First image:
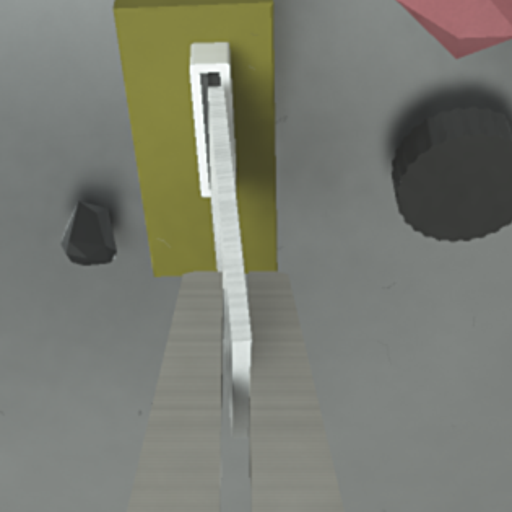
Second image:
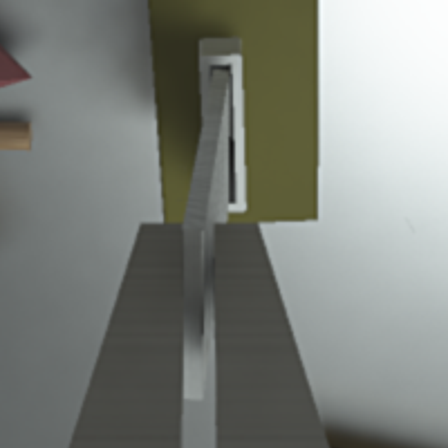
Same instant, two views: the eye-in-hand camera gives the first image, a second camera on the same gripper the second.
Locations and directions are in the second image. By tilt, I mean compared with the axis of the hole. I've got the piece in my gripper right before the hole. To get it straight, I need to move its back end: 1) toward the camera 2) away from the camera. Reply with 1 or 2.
2
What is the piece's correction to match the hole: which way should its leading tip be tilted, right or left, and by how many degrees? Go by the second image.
Left, 4 degrees
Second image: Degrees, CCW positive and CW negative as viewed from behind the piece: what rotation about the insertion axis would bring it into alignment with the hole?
3°
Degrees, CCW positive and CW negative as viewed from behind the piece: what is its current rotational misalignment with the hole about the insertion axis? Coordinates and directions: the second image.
-3°
